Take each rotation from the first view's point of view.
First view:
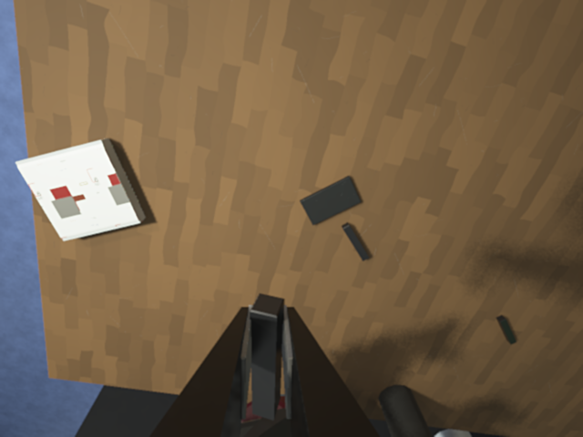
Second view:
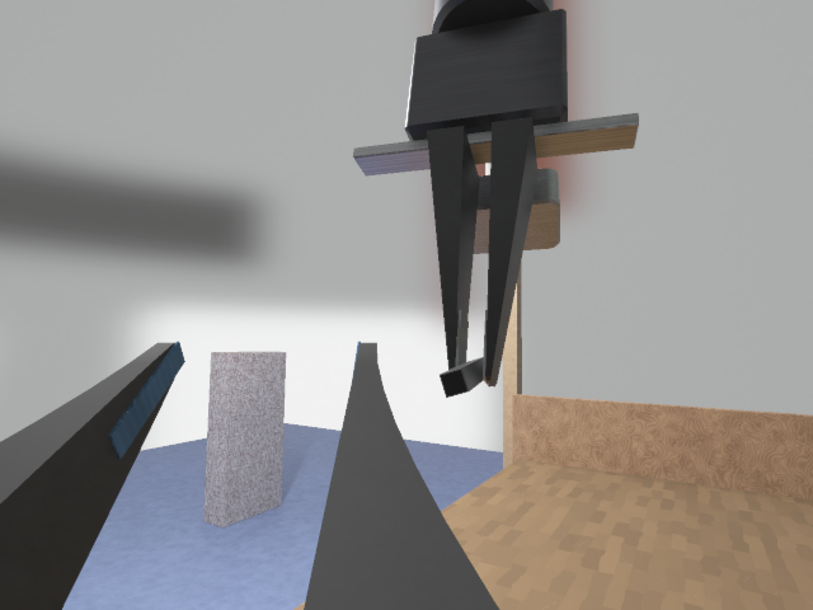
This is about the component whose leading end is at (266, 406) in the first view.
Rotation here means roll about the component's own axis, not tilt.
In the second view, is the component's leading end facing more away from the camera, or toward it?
toward

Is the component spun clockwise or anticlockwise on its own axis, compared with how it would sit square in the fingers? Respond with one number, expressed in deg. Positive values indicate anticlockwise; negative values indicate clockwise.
-17.7

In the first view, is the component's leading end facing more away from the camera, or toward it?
away
